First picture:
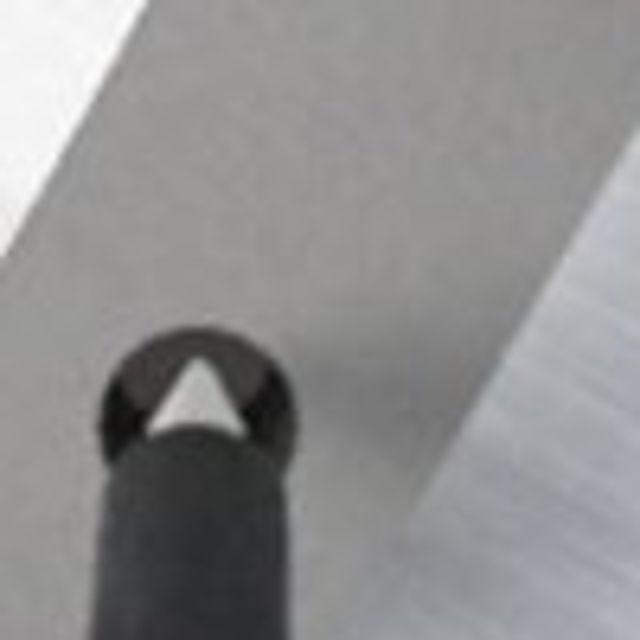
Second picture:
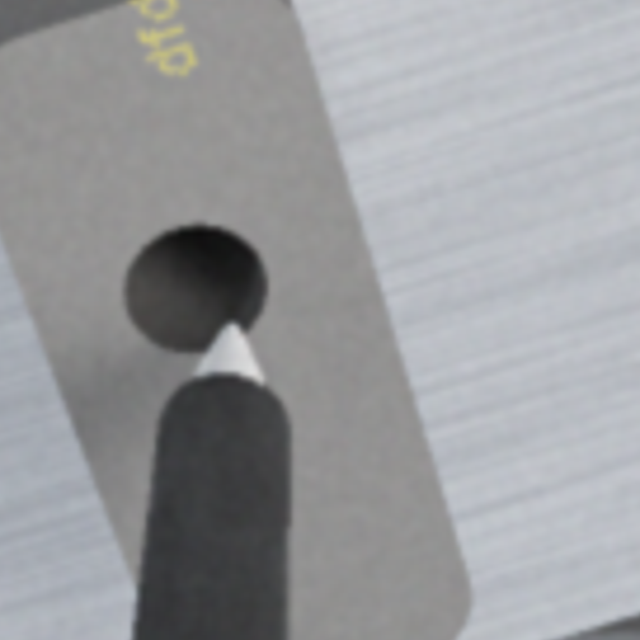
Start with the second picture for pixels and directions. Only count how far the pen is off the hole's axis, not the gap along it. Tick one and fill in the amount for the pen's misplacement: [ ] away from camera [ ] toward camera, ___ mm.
Away from camera, 2 mm
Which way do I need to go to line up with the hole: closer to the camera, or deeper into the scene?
Closer to the camera.
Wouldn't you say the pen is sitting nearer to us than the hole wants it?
No
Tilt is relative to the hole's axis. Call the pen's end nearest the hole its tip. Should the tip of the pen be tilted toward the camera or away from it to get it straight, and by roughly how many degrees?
Toward the camera, 11°
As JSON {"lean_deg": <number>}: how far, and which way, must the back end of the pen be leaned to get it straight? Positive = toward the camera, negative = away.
{"lean_deg": -11}
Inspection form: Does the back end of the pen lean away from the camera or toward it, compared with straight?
The back end leans 11° toward the camera.
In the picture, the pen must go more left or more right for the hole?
More left
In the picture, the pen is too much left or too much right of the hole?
Too much right
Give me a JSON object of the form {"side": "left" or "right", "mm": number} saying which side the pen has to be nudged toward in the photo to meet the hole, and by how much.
{"side": "left", "mm": 2}
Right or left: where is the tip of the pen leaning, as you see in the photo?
right
